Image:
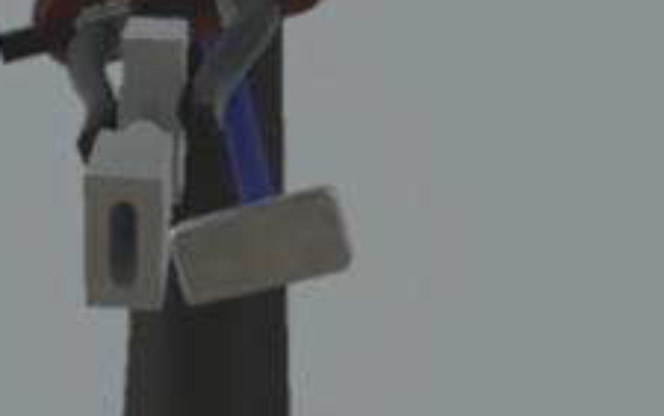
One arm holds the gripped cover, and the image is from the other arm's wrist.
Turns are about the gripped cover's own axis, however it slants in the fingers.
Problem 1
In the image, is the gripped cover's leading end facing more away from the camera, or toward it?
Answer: Toward
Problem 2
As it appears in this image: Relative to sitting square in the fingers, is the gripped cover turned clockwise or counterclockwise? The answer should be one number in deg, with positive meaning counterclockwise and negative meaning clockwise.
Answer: -18
